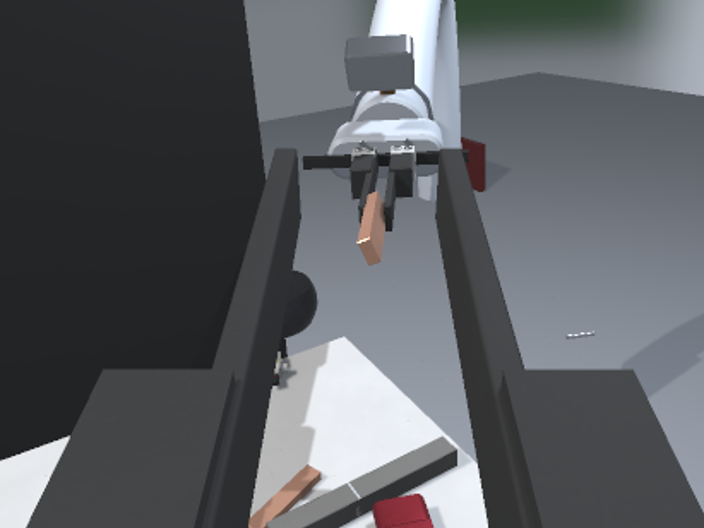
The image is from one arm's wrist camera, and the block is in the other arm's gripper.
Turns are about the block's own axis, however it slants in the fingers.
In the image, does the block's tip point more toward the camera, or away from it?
toward
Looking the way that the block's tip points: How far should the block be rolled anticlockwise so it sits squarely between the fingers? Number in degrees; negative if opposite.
20
